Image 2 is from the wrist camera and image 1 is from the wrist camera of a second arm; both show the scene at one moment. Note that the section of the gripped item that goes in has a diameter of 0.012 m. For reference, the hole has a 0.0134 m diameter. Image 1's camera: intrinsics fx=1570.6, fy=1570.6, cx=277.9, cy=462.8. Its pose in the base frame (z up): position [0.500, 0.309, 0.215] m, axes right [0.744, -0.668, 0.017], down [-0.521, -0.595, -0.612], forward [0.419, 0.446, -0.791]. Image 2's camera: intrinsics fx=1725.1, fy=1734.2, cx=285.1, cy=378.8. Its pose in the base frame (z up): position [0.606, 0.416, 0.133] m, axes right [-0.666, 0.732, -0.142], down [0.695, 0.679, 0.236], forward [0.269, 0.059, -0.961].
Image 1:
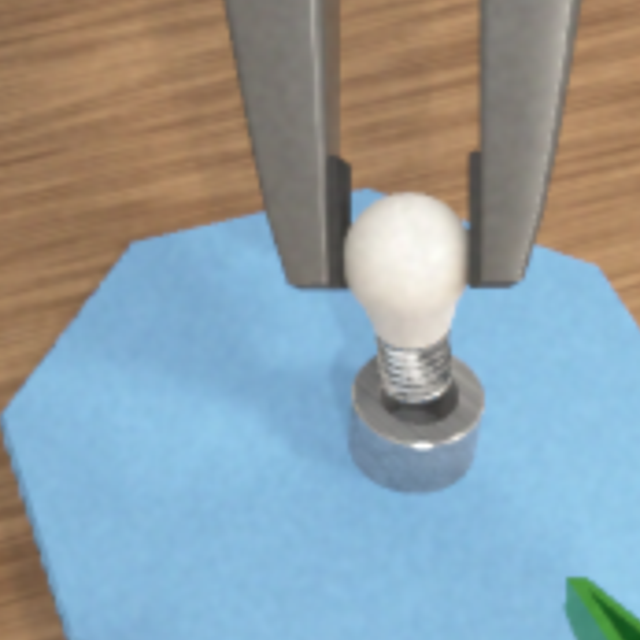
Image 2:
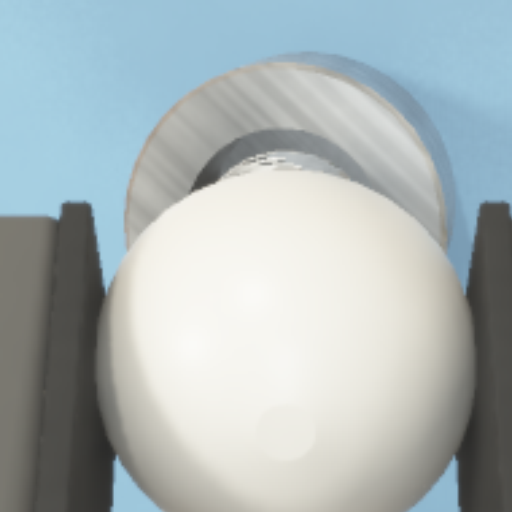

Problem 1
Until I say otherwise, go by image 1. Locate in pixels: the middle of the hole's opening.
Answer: (418, 393)
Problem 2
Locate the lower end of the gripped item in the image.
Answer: (415, 379)
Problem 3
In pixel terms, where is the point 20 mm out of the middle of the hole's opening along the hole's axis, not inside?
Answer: (429, 309)
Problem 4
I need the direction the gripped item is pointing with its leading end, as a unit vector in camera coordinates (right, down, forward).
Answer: [0.11, 0.70, 0.71]
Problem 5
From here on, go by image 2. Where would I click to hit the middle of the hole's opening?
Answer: (282, 229)
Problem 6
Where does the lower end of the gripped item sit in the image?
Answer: (285, 237)
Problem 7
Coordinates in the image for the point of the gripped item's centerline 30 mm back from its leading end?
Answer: (285, 399)
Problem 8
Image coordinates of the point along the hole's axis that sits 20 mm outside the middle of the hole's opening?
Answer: (230, 284)
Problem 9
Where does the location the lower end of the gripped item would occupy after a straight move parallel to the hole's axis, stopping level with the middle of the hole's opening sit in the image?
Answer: (293, 229)
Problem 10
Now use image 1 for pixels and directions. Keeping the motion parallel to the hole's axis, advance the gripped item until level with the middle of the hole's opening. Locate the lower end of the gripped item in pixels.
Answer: (414, 393)
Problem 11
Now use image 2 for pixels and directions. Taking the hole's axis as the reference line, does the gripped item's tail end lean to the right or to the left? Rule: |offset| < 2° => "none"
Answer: Right
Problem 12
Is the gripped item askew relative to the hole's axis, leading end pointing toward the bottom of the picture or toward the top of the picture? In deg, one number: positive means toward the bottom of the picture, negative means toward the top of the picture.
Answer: -6
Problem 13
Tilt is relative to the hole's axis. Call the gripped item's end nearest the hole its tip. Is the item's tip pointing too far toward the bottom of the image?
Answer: No
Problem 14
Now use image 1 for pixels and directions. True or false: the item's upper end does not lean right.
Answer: true
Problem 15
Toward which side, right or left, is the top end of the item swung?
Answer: left
